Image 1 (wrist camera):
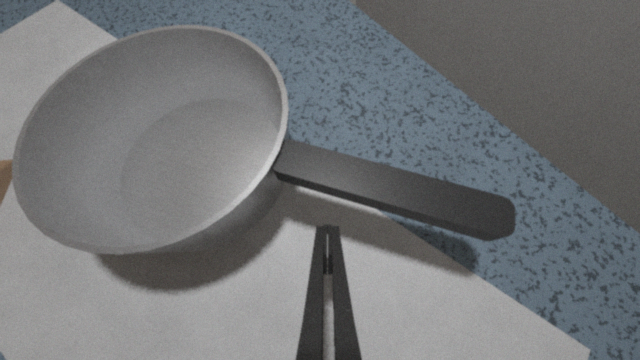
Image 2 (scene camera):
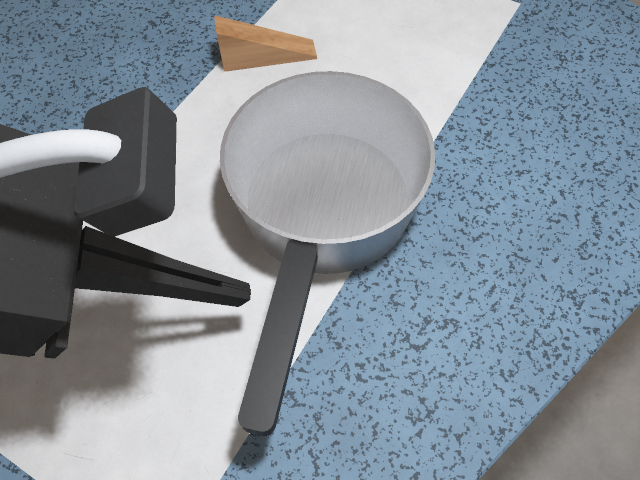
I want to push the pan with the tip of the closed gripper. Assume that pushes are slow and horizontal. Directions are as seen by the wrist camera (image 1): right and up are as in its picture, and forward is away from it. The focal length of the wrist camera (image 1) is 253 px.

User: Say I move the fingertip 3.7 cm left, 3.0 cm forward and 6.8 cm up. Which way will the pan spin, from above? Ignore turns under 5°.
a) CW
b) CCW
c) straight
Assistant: b

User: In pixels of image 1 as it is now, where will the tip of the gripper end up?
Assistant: (273, 127)

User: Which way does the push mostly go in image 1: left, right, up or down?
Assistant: up

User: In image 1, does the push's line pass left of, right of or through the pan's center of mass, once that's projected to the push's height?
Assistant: Right of it
